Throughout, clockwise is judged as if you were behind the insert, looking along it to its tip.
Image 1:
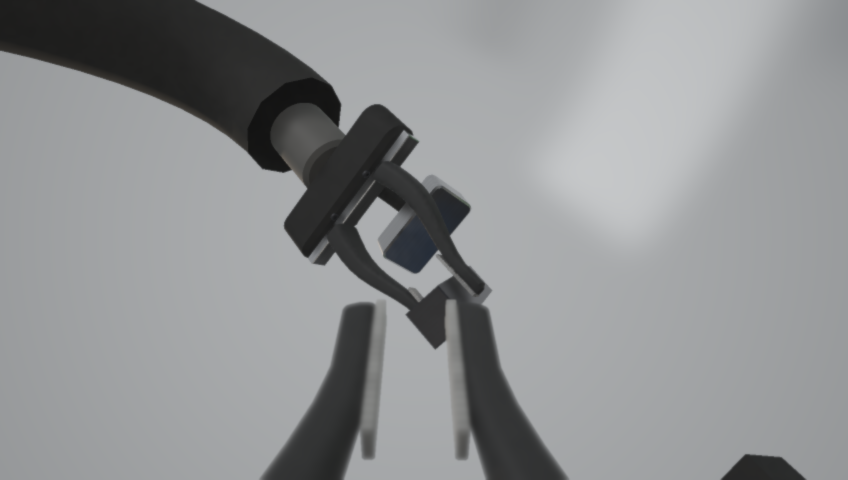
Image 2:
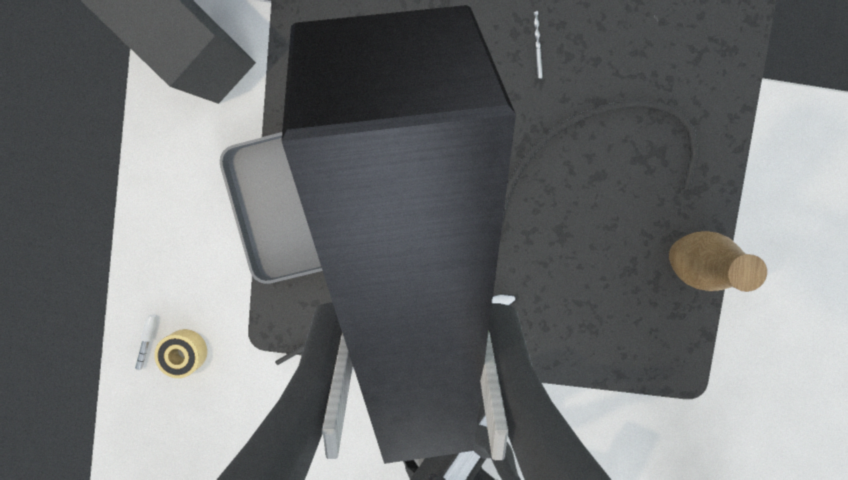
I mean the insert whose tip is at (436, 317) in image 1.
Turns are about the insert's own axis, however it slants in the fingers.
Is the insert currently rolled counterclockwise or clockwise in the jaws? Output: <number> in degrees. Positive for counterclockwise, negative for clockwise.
7
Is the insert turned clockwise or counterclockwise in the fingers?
Counterclockwise
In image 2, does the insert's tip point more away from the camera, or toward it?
Away
